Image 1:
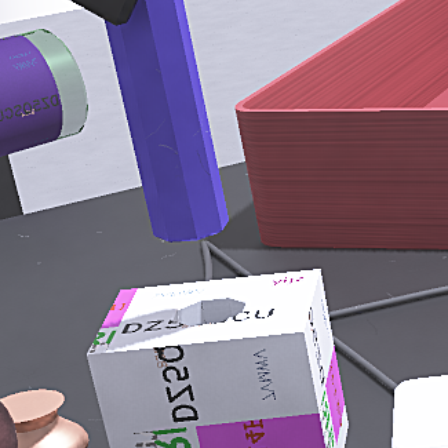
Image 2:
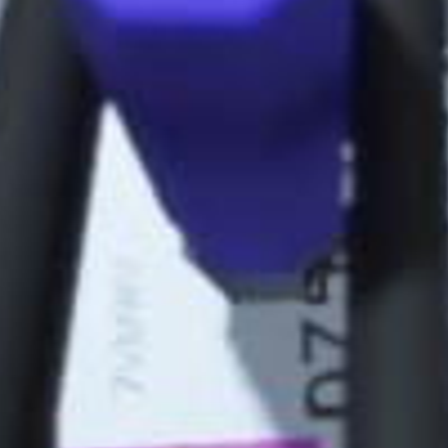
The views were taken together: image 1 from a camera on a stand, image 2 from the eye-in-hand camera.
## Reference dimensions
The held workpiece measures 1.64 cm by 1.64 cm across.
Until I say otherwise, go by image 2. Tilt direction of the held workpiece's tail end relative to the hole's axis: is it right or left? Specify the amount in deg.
1 deg right

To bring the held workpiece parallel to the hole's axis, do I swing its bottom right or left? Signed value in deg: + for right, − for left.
1
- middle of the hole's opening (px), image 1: (209, 310)
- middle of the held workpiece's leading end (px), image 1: (191, 229)
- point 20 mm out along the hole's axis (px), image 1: (192, 232)
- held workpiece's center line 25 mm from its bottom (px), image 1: (169, 127)
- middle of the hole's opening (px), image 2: (262, 214)
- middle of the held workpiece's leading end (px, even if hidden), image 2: (254, 182)
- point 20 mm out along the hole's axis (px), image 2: (254, 183)
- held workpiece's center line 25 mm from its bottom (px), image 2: (245, 134)
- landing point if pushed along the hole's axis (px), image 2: (262, 214)
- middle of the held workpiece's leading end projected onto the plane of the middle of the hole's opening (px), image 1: (209, 310)
